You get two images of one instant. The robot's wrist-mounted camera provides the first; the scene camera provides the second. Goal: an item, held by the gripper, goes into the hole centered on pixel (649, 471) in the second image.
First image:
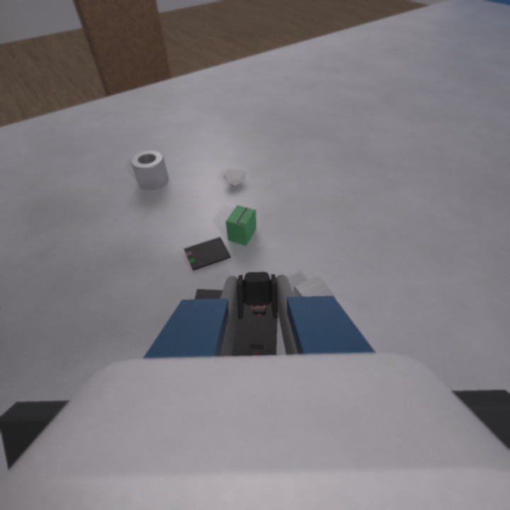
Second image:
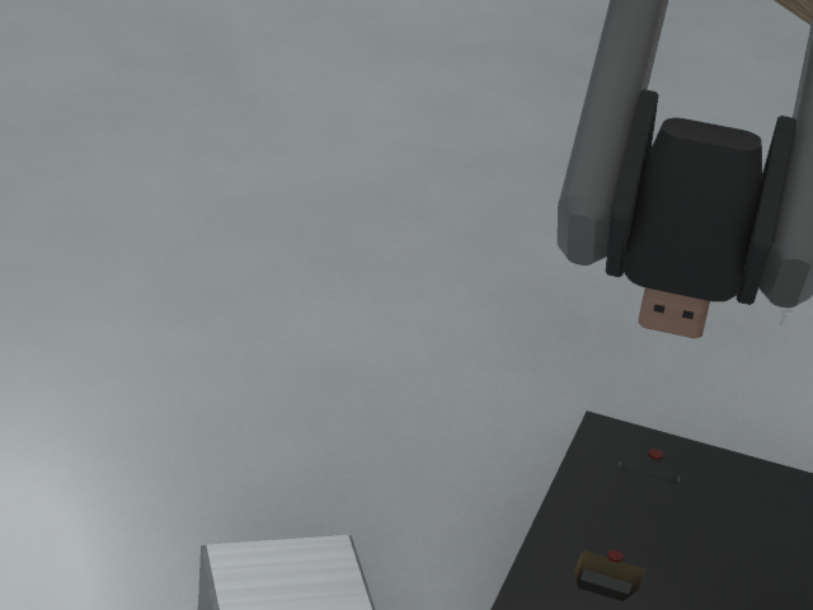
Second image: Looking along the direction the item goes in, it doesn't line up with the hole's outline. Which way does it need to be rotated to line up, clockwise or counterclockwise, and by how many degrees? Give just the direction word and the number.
clockwise 5
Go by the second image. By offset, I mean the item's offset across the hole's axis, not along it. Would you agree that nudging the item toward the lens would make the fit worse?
Yes
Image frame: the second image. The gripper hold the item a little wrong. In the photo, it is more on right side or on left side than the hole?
Left side
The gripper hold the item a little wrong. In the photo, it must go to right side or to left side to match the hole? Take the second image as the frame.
Right side
